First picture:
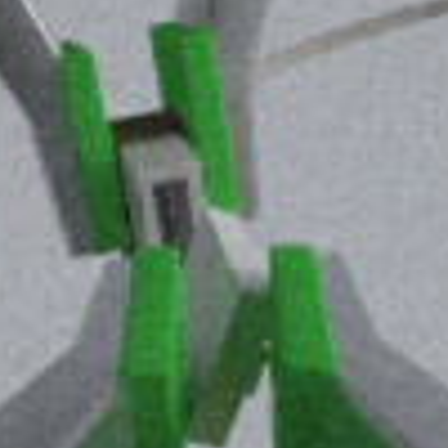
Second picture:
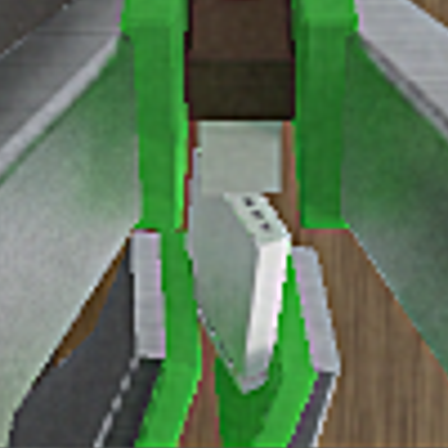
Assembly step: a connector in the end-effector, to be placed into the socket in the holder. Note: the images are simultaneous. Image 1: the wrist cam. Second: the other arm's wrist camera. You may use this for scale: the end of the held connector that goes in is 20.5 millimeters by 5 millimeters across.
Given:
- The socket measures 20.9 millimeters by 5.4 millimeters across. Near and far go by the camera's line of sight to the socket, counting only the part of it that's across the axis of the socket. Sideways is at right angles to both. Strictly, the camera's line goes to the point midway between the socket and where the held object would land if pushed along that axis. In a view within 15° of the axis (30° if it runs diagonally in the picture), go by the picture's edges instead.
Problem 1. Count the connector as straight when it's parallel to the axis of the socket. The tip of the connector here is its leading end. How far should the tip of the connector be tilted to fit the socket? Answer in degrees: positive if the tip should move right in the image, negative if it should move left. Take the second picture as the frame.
-5°

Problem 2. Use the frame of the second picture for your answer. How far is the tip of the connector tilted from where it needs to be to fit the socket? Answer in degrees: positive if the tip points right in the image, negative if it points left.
+5°
